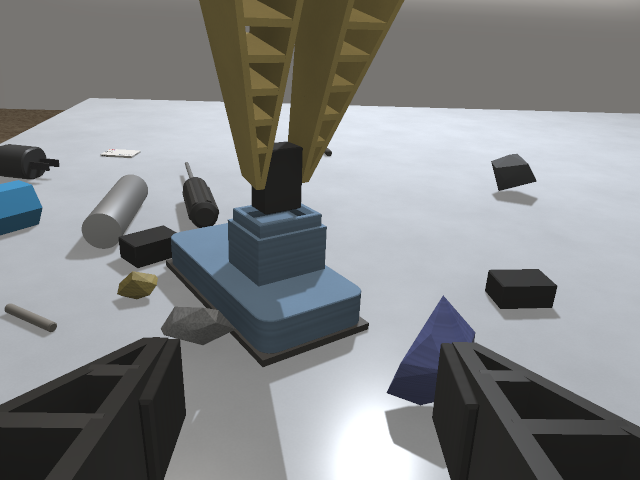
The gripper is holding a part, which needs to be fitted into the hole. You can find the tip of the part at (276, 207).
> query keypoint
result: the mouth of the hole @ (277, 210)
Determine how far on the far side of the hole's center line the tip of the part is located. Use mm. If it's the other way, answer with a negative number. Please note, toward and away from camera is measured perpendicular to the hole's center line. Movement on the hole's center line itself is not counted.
-1.4
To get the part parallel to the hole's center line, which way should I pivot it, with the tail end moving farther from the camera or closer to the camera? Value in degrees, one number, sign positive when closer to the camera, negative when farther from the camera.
0
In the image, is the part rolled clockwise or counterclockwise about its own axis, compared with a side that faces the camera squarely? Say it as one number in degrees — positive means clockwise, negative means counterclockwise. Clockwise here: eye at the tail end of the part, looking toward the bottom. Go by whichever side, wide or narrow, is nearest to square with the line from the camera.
-31
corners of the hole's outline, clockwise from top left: (245, 209), (289, 201), (309, 212), (263, 221)
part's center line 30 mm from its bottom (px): (276, 147)
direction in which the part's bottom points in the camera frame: [-0.04, 0.92, 0.39]
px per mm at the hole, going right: 2.0
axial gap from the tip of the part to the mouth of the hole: 2.1 mm
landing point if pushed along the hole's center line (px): (276, 211)
